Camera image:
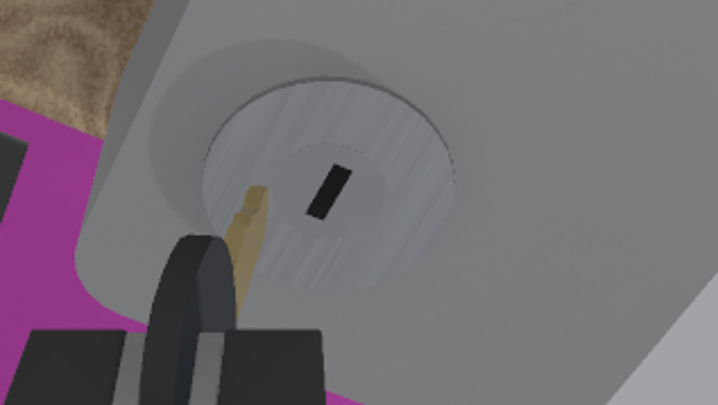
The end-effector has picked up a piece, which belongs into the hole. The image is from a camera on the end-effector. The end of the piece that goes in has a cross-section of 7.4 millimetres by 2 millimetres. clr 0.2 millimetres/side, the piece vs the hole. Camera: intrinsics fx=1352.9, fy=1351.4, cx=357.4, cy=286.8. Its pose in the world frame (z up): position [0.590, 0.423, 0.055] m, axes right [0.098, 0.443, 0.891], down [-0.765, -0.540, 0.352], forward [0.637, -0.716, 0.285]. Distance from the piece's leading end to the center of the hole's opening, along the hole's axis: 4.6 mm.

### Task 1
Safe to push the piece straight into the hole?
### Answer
Not yet. Swing the piece's back end 7.5 deg right and 3.2 deg farther from the camera, pivoting on its tip. Turn it 27.0 deg clockwise, as seen from its back end. Move the piece 8 mm right and 2 mm farther from the camera. Then guide it straight in.

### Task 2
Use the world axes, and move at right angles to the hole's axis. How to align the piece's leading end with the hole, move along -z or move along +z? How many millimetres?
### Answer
8 mm +z

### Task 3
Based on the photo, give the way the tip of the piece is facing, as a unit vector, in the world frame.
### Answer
[0.96, -0.24, 0.14]

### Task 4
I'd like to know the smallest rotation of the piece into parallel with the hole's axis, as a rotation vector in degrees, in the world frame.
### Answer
[2, 8, 0]
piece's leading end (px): [259, 194]
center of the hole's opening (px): [328, 192]
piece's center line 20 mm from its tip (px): [225, 293]
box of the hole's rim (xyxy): [304, 163, 353, 220]
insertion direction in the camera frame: [-0.01, -0.61, 0.79]
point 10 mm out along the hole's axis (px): [328, 242]
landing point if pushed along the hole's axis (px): [261, 172]
